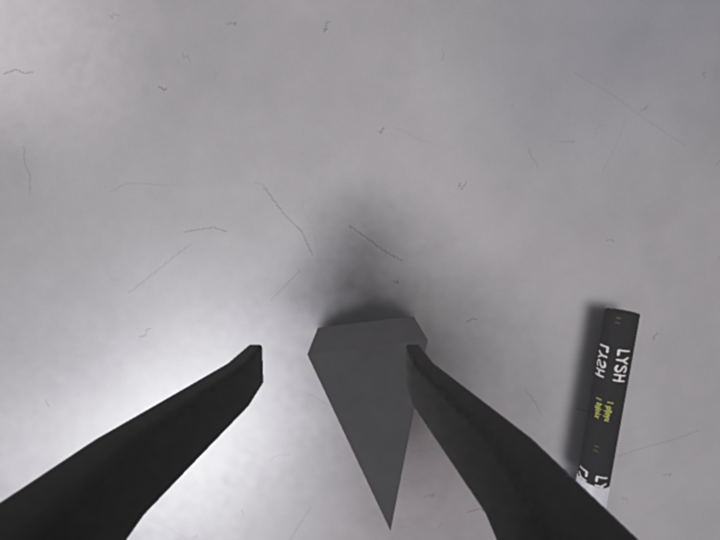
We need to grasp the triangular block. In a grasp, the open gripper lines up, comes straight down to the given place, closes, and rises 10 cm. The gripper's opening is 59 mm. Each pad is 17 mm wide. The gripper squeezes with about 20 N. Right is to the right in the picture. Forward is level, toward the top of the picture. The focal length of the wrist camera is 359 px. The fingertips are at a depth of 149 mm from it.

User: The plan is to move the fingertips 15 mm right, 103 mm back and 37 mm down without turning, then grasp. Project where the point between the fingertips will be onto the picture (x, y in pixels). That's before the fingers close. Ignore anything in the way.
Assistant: (367, 517)

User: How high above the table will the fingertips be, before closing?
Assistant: 21 mm

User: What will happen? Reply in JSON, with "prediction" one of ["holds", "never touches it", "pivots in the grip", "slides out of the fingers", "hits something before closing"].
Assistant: {"prediction": "never touches it"}

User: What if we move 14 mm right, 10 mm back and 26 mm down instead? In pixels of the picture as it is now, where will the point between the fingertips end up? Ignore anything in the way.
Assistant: (367, 363)

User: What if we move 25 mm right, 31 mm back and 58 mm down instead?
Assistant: (384, 376)

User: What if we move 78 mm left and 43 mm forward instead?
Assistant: (137, 261)

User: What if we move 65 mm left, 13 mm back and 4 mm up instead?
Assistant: (172, 399)
